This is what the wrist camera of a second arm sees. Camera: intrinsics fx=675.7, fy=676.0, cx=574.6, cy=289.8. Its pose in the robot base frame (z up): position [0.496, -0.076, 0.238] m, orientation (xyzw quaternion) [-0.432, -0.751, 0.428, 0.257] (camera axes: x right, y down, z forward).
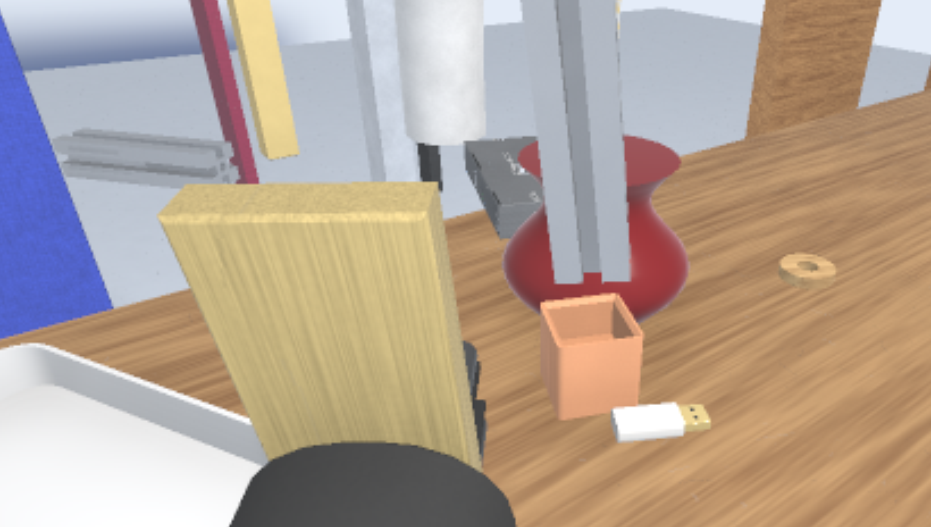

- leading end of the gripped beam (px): [593, 264]
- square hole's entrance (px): [590, 318]
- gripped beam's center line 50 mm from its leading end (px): [583, 150]
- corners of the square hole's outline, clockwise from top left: [547, 305], [613, 296], [635, 333], [564, 343]
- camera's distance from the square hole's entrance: 29.5 cm
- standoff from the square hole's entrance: 26 mm
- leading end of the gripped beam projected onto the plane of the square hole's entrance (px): [592, 316]

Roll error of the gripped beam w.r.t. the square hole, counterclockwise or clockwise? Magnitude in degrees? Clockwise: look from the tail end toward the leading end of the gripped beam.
clockwise, 19 degrees

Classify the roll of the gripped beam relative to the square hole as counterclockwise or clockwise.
clockwise

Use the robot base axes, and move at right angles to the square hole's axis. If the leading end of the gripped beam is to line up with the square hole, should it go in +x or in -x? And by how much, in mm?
+x, 2 mm

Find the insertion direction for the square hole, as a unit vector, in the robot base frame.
[0.00, 0.00, -1.00]

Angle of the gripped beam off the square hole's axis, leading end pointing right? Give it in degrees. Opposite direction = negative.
6

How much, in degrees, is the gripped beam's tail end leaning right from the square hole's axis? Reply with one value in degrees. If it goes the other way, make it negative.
-6

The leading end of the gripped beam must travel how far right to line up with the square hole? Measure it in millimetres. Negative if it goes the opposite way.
-1

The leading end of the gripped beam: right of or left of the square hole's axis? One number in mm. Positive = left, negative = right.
-1

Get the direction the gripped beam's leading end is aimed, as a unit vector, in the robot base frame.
[-0.07, 0.09, -0.99]

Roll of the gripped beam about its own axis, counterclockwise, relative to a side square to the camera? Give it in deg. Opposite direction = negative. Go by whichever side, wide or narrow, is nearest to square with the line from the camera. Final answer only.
-5

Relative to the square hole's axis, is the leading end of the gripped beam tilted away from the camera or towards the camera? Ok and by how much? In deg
away, 1 degree

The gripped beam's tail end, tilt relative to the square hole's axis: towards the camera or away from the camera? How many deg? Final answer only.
towards, 1 degree
